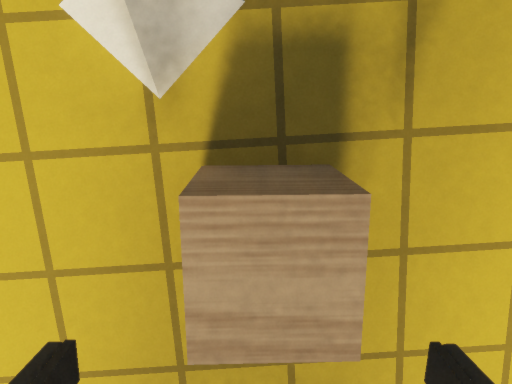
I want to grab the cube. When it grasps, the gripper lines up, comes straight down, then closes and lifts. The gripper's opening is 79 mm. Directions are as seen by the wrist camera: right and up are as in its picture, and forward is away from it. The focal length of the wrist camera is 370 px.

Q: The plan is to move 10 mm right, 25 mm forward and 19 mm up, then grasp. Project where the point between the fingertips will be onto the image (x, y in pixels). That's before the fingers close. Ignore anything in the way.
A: [289, 256]

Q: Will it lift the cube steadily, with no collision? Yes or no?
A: Yes
